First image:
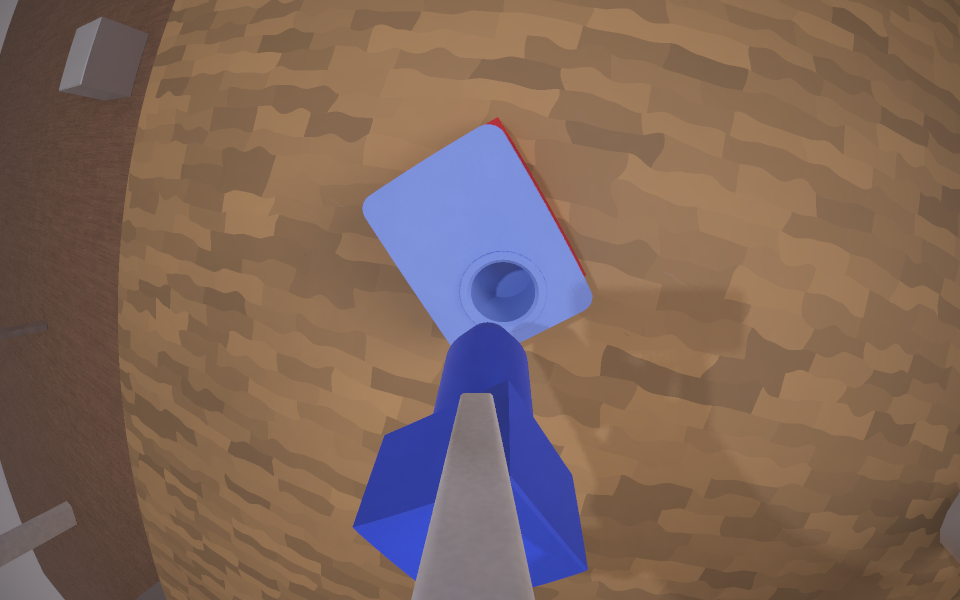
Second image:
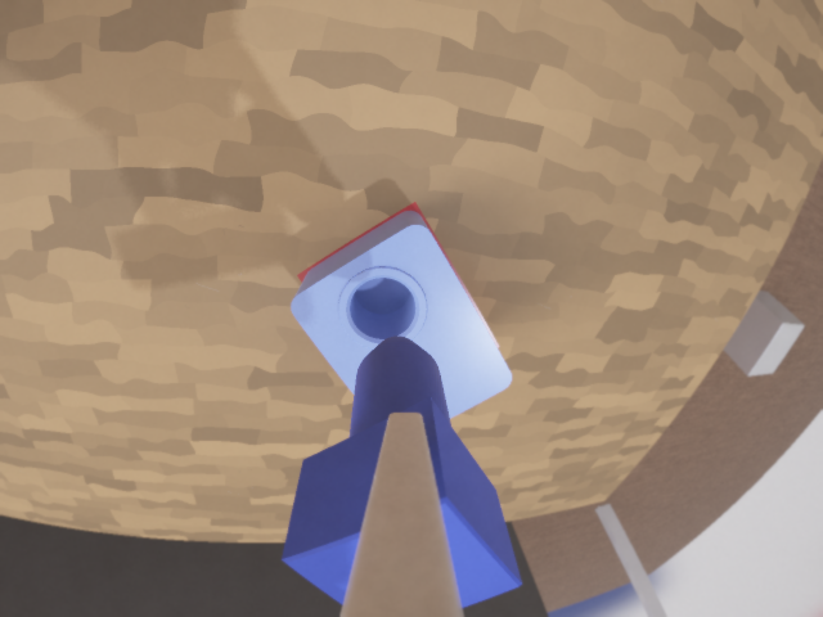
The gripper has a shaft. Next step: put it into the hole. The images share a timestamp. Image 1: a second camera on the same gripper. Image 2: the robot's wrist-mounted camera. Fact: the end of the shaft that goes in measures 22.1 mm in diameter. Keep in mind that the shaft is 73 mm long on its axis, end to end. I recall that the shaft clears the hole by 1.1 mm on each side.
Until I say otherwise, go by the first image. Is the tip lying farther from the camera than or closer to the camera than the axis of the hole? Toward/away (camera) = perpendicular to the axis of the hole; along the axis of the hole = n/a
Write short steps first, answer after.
The first image: tip at (487, 342), hole at (502, 294)
The second image: tip at (397, 356), hole at (382, 310)
Let g be the gap along the axis, d the offset away from the first image's camera, and s the offset to the right in the first image
s ≈ -3.8 mm
In the first image it looks 14.4 mm out along the axis: 0.37 g + 0.93 d + 0.03 s = 14.4
In the second image it looks 13.4 mm out along the axis: 0.36 g - 0.93 d - 0.05 s = 13.4
Solving: g = 38.0 mm, d = 0.5 mm
Final answer: farther

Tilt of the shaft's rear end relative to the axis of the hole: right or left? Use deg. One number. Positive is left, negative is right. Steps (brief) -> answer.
Tip at (487, 342)
20 mm back along its center line: (485, 378)
If it were straight, that would be at (484, 379)
The difference has a component of 1.5 px right
At about 3.95 px/mm, that's 1.5 / 3.95 = 0.4 mm
Its rear end leans asin(0.4 / 20) = 1° that way, so its tip points left
Final answer: -1
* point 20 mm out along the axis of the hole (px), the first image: (502, 316)
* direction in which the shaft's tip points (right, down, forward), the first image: [0.04, -0.37, 0.93]
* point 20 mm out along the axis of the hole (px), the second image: (383, 333)
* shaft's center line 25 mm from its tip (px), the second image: (399, 406)
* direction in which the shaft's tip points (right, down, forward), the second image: [-0.04, -0.39, 0.92]
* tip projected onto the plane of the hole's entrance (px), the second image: (393, 309)
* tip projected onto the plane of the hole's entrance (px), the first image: (492, 295)
